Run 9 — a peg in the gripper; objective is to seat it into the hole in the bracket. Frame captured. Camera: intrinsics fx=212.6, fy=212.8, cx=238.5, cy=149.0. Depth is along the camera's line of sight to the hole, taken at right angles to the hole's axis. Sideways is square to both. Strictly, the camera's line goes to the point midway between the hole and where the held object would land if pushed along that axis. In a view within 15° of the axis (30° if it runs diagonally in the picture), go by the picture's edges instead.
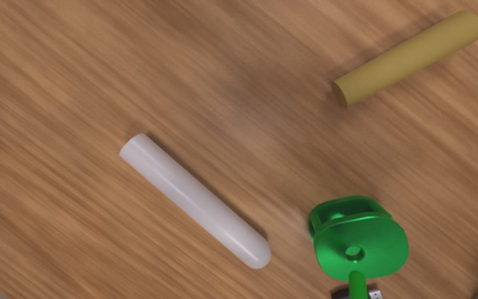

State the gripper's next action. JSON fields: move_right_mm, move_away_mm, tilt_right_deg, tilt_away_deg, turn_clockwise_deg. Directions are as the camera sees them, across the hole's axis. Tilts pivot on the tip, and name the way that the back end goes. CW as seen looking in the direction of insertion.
{"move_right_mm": 3.3, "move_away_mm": -2.6, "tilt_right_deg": 19, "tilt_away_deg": -1, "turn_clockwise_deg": 0}

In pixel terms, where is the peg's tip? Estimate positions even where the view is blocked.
(356, 272)

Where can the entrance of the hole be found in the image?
(354, 254)

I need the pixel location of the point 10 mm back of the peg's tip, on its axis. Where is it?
(358, 291)

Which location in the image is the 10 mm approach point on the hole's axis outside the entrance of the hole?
(363, 269)

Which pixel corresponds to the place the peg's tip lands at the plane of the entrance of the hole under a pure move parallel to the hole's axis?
(350, 260)

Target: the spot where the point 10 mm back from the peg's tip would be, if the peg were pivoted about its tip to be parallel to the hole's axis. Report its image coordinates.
(365, 290)
